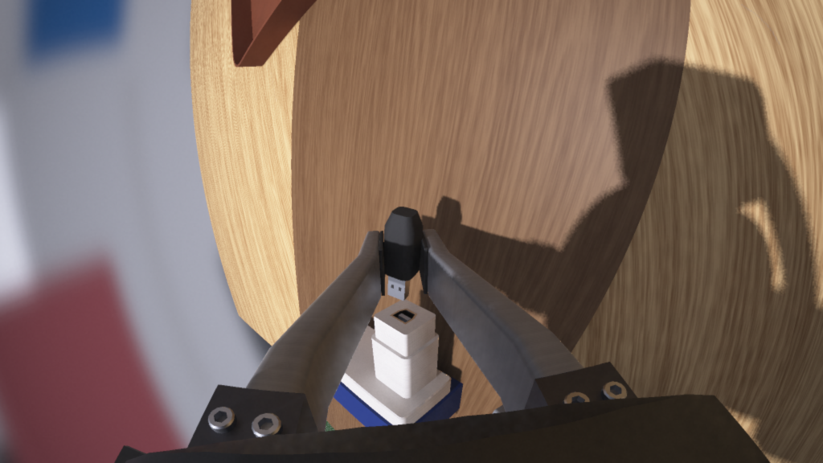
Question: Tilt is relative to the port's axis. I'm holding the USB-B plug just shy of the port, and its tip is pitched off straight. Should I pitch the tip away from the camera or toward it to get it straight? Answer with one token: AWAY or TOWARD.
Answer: TOWARD
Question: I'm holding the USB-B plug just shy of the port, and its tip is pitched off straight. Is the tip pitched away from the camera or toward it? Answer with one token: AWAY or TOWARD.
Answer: AWAY
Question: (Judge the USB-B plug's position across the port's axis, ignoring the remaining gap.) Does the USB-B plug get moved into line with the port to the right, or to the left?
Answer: right
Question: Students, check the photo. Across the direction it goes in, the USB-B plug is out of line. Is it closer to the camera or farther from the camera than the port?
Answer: Closer
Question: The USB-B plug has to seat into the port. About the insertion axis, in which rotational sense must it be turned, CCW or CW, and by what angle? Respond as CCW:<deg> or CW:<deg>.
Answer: CW:17
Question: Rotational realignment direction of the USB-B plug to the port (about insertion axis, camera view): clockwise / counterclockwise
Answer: clockwise
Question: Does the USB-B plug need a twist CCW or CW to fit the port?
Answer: It needs a 17° twist CW.
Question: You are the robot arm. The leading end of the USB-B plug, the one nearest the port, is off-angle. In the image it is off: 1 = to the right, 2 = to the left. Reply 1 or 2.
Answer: 2
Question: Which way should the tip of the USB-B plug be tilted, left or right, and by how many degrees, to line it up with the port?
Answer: Right, 4 degrees
